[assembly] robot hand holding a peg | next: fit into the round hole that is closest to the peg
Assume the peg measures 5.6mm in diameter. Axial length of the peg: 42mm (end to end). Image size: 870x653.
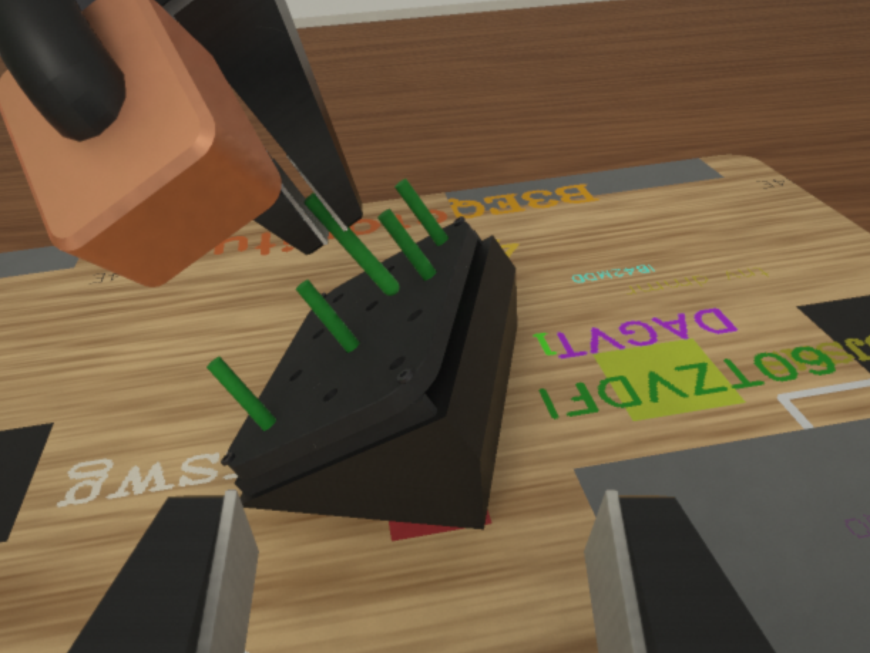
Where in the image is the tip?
x=396, y=293
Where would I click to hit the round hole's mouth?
x=414, y=315
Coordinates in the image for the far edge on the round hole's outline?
x=413, y=312
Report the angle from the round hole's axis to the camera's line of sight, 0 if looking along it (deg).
69.8°
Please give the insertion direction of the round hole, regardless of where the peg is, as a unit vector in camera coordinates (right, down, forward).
[0.57, 0.76, 0.32]
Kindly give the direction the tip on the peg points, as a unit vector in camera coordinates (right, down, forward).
[0.61, 0.70, 0.36]
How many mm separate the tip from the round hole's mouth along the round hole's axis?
11.9 mm
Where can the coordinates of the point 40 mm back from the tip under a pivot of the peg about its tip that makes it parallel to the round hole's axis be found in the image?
x=320, y=195
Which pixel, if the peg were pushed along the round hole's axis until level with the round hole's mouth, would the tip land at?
x=416, y=320
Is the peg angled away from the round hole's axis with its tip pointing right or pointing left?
Right
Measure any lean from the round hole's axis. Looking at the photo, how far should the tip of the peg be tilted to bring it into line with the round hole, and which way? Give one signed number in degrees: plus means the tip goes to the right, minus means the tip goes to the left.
-3.9°
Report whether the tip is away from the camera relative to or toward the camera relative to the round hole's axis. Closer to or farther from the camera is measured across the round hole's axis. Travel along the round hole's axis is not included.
Toward
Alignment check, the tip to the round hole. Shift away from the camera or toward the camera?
Away
